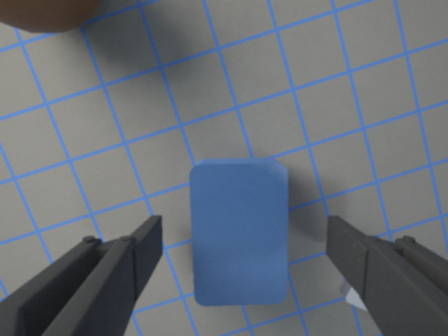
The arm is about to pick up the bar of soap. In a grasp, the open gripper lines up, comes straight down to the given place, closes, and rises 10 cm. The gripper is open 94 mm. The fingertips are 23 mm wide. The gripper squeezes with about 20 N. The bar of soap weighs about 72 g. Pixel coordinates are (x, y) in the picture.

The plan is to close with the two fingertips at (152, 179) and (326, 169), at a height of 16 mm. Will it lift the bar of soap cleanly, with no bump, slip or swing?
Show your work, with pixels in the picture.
Way in: clear.
The fingers overlap it by 7 mm from their tips.
Width at the pads: 50 mm
Once gripped, the pads press on it head-on.
Weight: about 72 g
Center of mass: (239, 228), 31 mm horizontally from the middle of where it's gripped
The pads can hold that.
Answer: Yes.
